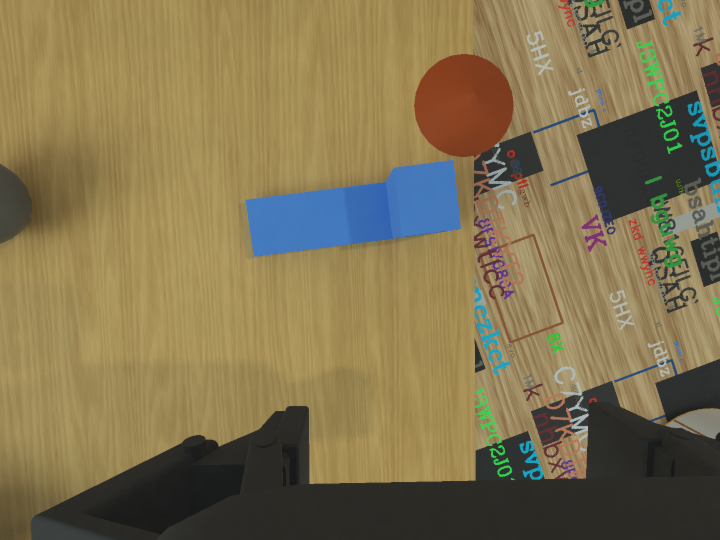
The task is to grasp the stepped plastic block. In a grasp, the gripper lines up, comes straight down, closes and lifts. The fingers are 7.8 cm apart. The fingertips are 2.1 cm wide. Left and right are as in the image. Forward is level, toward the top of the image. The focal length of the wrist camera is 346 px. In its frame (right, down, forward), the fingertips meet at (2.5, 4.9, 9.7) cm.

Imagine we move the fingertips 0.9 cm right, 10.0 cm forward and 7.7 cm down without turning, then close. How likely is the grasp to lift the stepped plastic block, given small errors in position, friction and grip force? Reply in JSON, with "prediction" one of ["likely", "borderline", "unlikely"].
{"prediction": "likely"}
